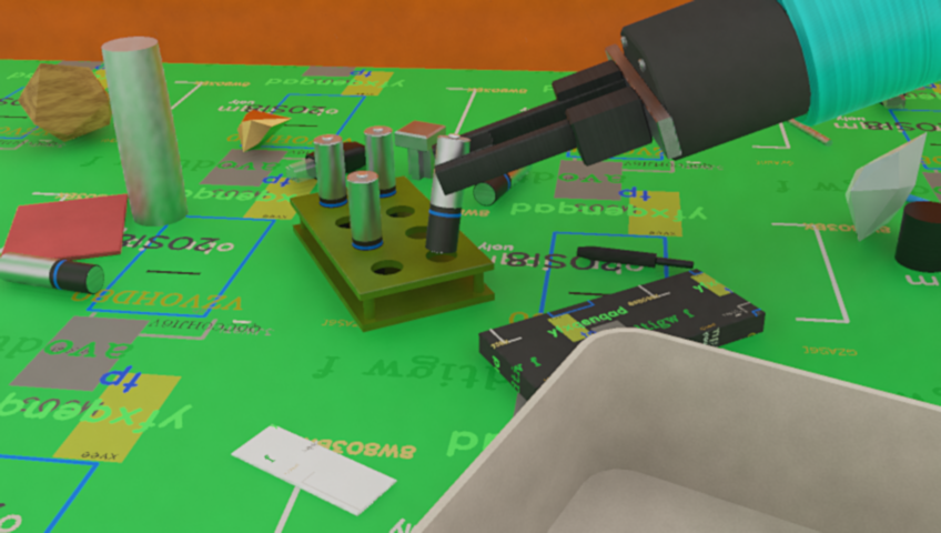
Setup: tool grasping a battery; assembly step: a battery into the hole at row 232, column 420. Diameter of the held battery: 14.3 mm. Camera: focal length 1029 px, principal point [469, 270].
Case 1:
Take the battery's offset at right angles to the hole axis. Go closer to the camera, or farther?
Farther.

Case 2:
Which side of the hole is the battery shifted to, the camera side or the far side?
The camera side, 36 mm.

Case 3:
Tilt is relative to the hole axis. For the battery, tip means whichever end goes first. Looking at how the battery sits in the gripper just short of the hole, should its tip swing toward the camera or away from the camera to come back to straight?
Its tip should swing 14° away from the camera.

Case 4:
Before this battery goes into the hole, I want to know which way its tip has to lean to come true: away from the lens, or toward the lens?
Away from the lens

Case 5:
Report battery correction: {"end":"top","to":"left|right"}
{"end":"top","to":"left"}

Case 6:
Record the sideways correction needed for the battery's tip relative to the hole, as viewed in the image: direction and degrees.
Right, 9°

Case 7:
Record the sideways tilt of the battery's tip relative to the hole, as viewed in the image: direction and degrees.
Left, 9°

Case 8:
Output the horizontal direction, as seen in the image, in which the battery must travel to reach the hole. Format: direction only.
left

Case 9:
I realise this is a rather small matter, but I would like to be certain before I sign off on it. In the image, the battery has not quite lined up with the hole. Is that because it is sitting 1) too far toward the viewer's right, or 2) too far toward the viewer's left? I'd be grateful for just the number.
1

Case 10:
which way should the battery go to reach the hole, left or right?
left
